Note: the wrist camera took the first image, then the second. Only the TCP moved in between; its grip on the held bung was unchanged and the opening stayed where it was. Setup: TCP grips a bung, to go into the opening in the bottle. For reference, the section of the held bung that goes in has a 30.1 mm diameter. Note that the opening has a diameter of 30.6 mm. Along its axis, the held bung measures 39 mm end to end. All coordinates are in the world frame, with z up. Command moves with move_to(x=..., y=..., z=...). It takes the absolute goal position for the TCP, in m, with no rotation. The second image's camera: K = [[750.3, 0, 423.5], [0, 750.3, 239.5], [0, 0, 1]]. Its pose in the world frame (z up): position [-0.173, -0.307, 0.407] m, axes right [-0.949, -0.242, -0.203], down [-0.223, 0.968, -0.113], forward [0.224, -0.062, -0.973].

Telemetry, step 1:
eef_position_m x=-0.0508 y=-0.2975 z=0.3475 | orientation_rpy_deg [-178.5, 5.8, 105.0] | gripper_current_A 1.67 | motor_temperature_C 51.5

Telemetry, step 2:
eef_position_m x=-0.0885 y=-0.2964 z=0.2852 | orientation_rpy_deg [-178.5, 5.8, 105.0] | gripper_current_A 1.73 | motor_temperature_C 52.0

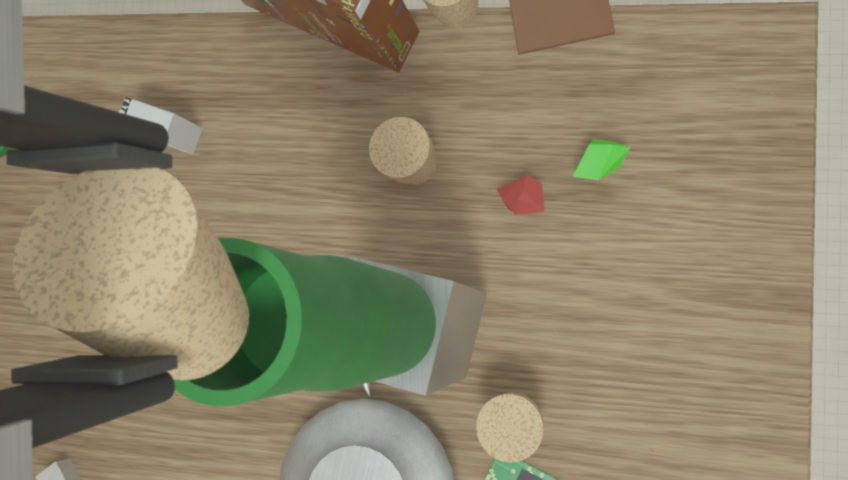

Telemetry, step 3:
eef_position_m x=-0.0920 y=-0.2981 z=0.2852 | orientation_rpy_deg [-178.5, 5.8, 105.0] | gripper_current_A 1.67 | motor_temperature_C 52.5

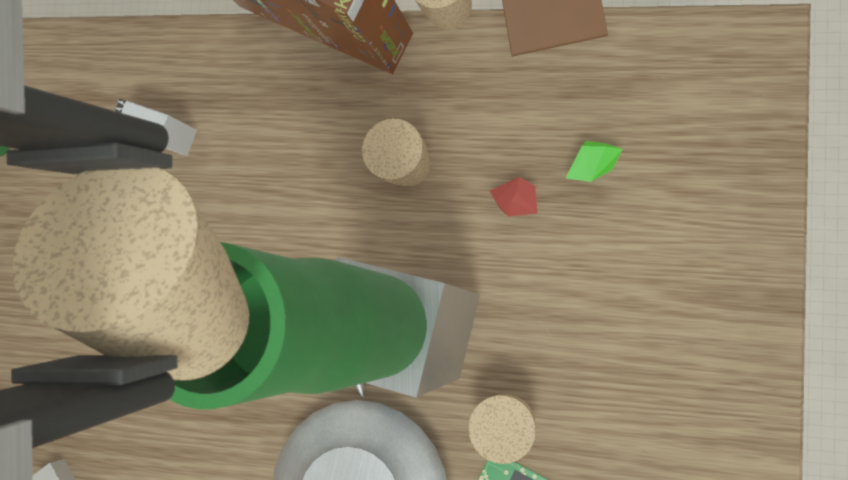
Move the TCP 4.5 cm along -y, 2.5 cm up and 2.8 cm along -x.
move_to(x=-0.1200, y=-0.3431, z=0.3102)

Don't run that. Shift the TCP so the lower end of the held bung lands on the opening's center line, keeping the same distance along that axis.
move_to(x=-0.0920, y=-0.2981, z=0.2852)

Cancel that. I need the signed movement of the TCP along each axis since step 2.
x=-0.0035 y=-0.0017 z=0.0000
